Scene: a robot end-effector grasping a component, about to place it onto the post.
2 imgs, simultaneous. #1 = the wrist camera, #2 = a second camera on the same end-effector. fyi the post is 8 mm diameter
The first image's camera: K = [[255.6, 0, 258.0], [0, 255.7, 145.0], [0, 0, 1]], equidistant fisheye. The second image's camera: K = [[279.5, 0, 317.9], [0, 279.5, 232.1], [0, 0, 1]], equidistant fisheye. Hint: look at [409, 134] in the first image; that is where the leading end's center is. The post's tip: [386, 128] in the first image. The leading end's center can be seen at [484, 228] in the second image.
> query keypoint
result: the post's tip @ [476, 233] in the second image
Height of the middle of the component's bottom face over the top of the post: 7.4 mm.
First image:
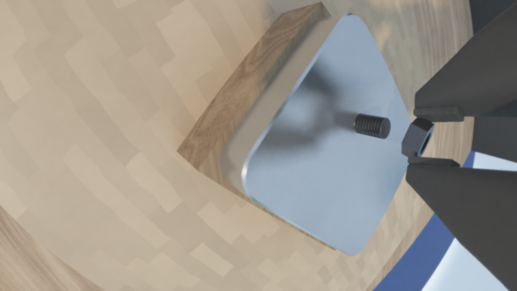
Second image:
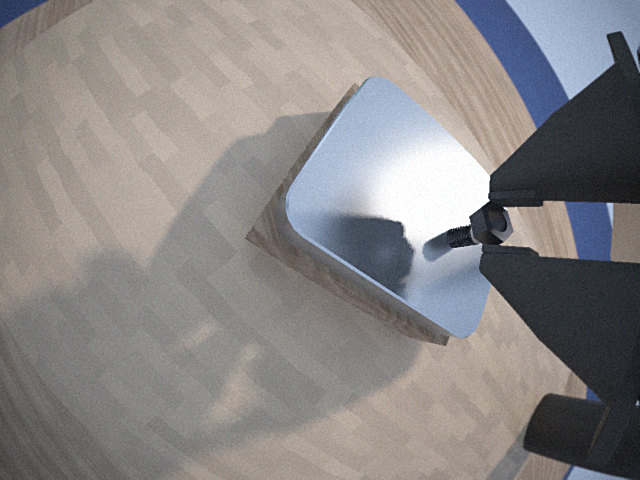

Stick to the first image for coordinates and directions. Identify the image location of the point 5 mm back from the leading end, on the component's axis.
[421, 141]

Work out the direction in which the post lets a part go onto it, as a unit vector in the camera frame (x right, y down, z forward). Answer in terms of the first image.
[-0.53, -0.21, 0.82]

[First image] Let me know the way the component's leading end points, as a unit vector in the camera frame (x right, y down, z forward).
[-0.61, -0.46, 0.65]

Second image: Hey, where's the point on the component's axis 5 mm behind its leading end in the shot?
[494, 222]

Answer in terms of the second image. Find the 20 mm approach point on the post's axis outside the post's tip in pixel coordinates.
[524, 224]

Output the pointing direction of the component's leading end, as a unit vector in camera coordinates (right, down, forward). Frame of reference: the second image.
[-0.19, 0.40, 0.90]

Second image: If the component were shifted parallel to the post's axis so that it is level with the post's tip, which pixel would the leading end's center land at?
[467, 232]

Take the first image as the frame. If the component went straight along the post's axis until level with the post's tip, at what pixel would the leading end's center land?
[392, 130]

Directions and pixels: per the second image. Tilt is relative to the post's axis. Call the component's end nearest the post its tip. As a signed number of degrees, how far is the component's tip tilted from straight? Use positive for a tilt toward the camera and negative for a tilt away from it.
-7.2°

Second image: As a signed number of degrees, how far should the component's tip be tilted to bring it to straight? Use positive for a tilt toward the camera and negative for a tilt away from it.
+7.2°

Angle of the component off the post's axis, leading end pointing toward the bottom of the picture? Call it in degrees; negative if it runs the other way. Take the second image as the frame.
16.2

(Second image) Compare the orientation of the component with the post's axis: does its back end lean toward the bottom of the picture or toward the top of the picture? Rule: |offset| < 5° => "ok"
up

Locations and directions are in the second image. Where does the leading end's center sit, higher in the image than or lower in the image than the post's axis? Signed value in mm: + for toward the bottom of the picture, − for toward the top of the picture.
-1

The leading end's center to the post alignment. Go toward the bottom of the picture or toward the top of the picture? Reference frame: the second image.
down

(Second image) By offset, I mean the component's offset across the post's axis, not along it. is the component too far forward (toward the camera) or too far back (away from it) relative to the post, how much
too far forward, 5 mm

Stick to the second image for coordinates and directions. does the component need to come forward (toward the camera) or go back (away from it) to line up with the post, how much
back, 5 mm

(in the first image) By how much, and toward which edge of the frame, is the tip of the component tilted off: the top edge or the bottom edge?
14.8° toward the top edge

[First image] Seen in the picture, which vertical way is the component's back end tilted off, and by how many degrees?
Down, 14.8°

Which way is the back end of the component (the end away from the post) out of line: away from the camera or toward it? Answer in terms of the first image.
Away from the camera

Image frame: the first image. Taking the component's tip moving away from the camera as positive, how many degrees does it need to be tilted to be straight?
9.8°
